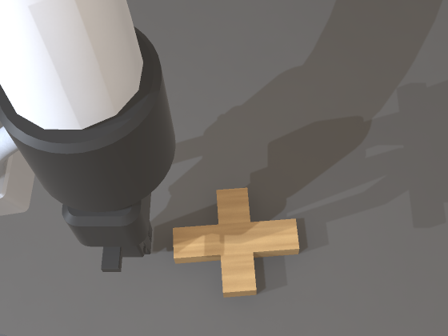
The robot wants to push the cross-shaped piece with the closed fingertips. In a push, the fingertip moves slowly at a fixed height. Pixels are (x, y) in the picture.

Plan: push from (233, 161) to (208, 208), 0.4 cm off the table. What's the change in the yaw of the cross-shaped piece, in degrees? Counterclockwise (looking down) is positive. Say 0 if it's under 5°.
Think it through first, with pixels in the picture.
In the picture, it goes mostly down.
The center of mass is at (235, 241).
The push's line passes left of the center of mass.
Pushing down, left of the center of mass, turns it counterclockwise.
Answer: 21
